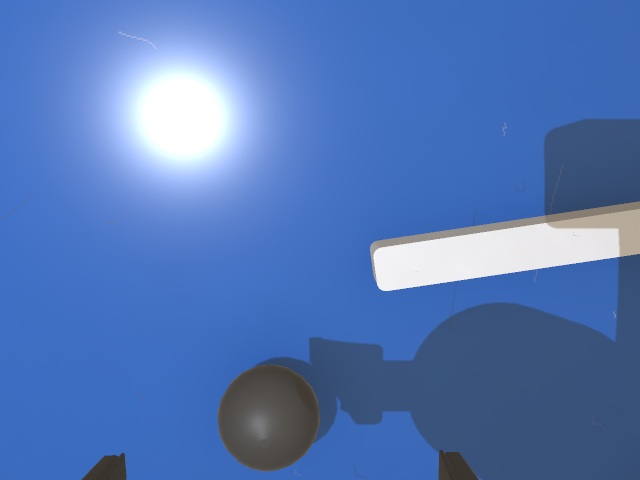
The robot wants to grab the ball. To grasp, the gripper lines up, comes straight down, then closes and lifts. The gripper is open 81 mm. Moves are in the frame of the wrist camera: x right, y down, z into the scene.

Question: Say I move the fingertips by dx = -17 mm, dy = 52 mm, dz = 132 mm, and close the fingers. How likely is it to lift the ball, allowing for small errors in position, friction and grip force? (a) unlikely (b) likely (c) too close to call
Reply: a

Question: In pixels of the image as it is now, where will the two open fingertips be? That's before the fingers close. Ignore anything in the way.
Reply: [184, 465] and [347, 464]
